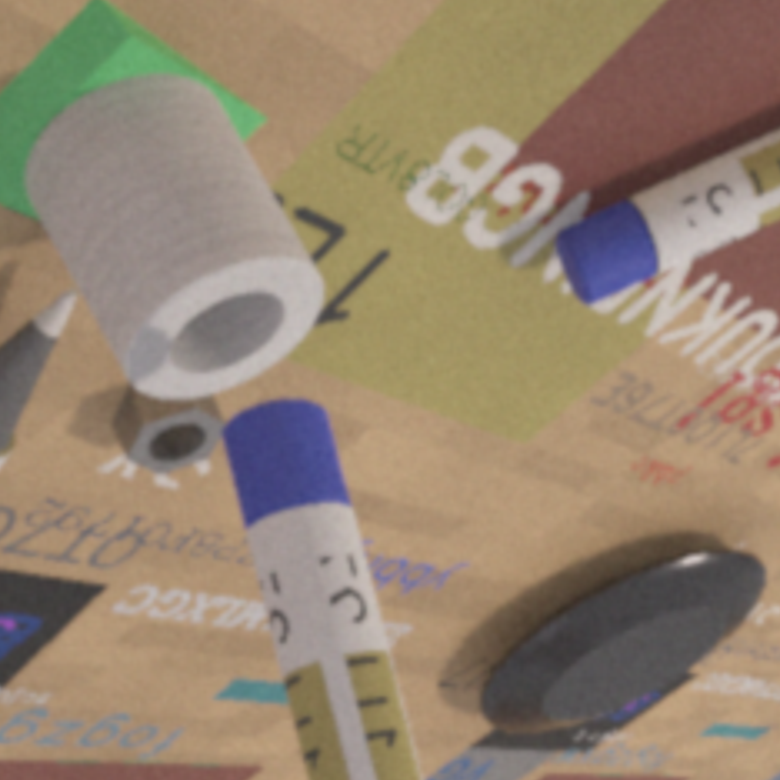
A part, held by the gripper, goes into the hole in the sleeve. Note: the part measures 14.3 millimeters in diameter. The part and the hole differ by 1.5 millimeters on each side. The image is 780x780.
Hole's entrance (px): (228, 333)
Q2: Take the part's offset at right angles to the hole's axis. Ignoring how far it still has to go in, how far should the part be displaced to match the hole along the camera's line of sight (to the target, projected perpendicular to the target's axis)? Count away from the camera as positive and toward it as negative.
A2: +4 mm
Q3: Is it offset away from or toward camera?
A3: Toward
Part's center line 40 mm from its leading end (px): (346, 705)
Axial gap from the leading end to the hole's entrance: 1.6 cm
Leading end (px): (272, 417)
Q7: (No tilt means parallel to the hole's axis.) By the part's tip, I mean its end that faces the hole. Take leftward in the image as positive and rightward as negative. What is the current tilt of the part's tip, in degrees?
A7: -15°
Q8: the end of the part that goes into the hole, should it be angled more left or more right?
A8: left
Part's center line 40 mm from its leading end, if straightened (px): (416, 672)
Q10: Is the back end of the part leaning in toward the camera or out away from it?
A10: away
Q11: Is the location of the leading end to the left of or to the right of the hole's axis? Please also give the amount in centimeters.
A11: 0.0 cm
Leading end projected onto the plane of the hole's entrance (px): (219, 321)
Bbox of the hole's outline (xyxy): [169, 291, 285, 373]
